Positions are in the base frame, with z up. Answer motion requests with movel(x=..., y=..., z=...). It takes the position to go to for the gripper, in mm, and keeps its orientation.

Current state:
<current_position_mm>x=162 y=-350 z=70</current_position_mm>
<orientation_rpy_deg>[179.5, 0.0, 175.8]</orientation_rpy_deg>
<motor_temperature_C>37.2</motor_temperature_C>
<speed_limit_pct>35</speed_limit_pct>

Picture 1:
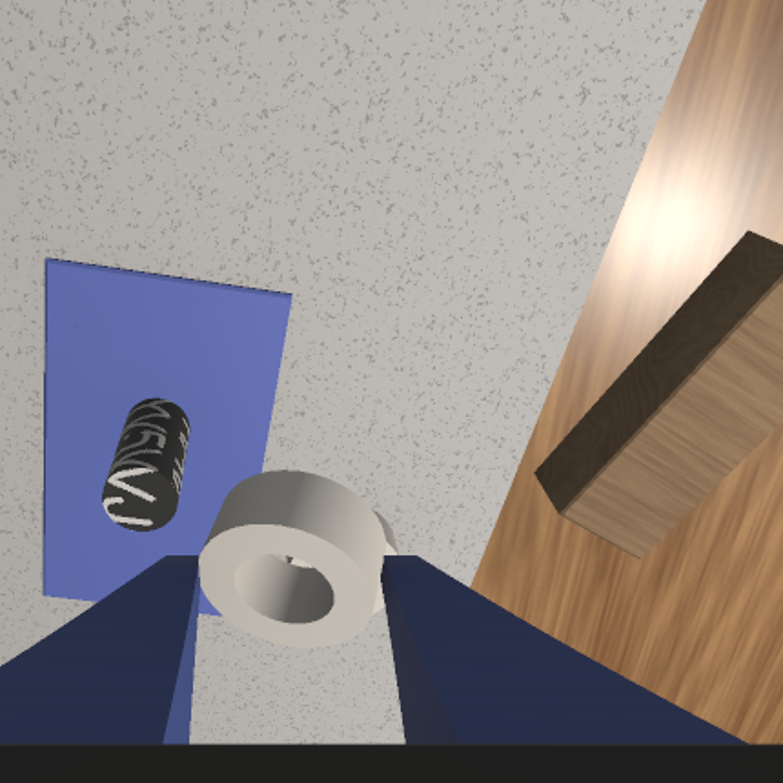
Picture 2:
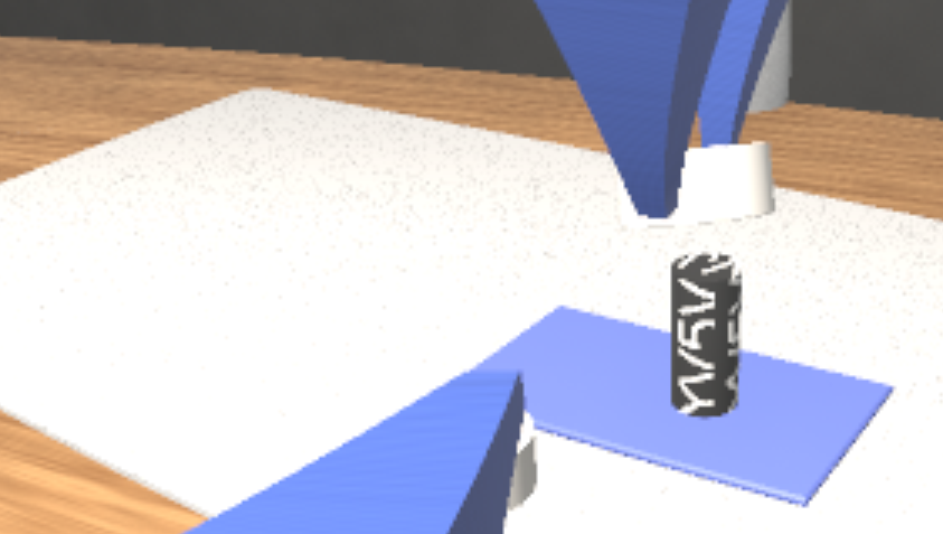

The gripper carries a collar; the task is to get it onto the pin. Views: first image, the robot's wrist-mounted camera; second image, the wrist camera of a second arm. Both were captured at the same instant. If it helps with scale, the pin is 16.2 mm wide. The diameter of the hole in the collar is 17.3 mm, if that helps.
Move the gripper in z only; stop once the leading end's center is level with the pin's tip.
movel(x=162, y=-350, z=44)
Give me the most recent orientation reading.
[179.5, 0.0, 175.8]
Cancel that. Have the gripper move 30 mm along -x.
movel(x=132, y=-350, z=70)
